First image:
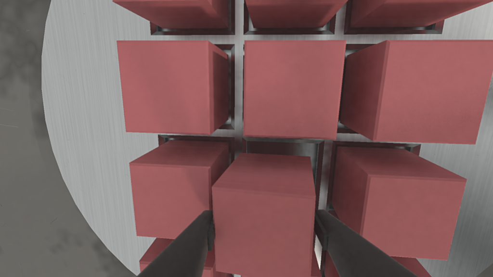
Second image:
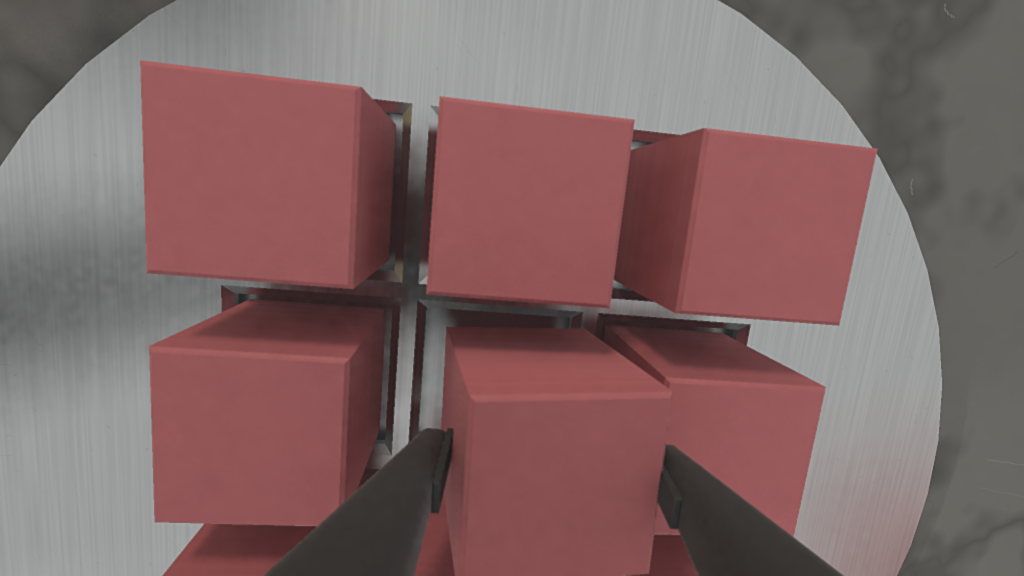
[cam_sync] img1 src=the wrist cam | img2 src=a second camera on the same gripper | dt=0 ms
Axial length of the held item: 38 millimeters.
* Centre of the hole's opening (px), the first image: (280, 177)
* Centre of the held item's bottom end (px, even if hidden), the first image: (274, 186)
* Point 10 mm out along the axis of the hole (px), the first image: (281, 185)
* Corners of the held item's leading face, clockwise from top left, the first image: (242, 153), (308, 157), (305, 218), (243, 211)
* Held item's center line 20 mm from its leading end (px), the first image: (268, 208)
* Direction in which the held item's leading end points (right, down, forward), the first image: [0.22, -0.23, 0.95]
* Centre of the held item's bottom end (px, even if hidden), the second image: (512, 393)
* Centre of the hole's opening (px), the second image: (494, 384)
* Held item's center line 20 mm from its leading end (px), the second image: (535, 436)
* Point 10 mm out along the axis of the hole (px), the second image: (497, 402)
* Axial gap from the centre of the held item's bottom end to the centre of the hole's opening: 8.0 mm
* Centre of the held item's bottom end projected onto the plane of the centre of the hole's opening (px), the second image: (508, 380)
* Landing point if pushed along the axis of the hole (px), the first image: (273, 179)
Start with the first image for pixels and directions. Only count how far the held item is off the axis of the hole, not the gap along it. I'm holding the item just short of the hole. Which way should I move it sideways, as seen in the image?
Right.
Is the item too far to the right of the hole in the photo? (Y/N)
N
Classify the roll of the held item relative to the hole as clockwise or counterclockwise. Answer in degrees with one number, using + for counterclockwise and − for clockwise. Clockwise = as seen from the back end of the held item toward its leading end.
+1
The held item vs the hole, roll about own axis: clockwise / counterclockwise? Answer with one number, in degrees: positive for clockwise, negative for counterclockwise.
-1
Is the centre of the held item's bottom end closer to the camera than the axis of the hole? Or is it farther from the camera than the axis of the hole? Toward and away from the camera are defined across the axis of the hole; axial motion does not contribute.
Farther
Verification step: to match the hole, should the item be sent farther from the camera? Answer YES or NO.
NO
